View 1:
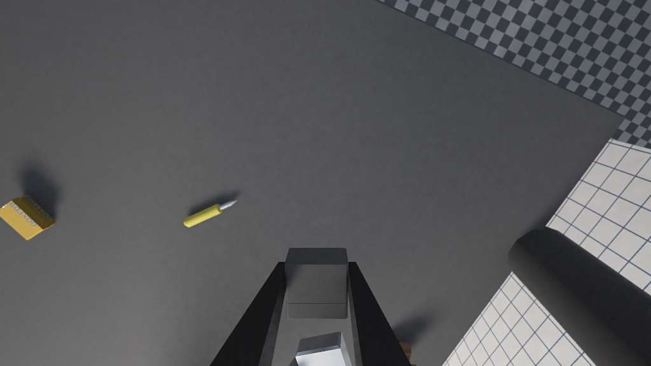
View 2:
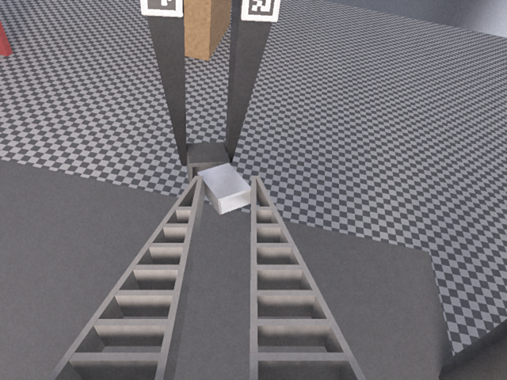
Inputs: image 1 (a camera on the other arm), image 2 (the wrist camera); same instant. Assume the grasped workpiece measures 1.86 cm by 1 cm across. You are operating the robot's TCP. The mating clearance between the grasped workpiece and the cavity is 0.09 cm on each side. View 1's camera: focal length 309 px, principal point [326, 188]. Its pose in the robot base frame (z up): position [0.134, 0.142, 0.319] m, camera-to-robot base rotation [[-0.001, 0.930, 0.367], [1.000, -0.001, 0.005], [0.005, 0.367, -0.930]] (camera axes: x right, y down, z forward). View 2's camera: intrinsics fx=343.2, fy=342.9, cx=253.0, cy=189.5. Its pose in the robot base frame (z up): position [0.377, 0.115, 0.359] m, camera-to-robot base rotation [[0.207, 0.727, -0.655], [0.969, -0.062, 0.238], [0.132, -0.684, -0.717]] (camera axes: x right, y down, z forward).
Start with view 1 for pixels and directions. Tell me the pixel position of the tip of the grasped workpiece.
[318, 341]
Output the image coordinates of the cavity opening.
[317, 307]
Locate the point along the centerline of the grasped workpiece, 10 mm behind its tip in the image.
[325, 362]
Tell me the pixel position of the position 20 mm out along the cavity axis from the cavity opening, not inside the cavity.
[317, 348]
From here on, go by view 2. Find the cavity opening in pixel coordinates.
[209, 174]
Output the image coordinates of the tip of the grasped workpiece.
[213, 174]
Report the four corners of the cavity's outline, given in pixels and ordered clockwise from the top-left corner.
[192, 166], [226, 165], [226, 181], [192, 183]
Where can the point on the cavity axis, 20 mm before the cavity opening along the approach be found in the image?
[214, 194]
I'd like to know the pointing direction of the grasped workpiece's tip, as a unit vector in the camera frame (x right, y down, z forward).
[-0.49, -0.53, 0.69]
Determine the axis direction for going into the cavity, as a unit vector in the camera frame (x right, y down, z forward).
[-0.23, -0.61, 0.76]
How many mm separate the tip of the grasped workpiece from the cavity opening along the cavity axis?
11 mm
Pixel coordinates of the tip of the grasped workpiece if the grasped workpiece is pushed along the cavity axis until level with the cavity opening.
[210, 163]
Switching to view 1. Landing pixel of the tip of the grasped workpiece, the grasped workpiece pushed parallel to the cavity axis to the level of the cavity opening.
[318, 318]
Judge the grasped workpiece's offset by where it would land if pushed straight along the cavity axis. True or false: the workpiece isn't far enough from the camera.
True
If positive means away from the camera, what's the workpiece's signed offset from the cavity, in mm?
-8 mm
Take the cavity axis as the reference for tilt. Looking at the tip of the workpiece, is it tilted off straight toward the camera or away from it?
Away
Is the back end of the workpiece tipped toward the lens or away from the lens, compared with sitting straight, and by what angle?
Toward the lens, 3°
